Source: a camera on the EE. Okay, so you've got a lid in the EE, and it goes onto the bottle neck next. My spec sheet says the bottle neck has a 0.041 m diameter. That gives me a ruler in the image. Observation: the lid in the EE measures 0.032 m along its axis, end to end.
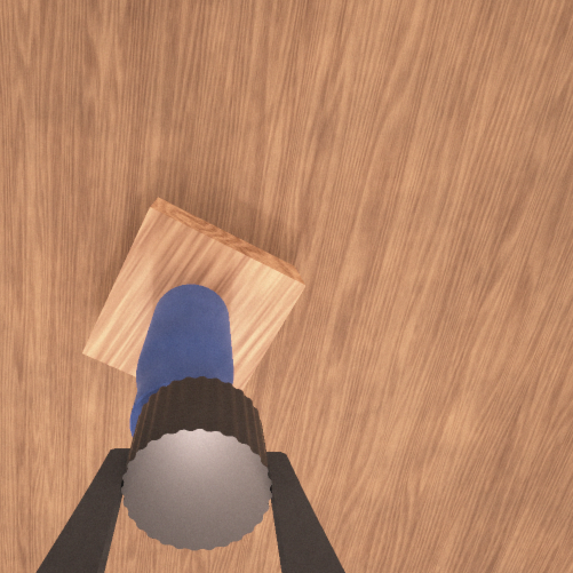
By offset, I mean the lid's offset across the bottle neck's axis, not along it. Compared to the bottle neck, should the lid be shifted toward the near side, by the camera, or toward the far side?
Toward the far side, 7 mm.
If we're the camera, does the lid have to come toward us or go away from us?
away from us
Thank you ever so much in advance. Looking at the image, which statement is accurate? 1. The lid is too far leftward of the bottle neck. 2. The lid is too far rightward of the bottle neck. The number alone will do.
2
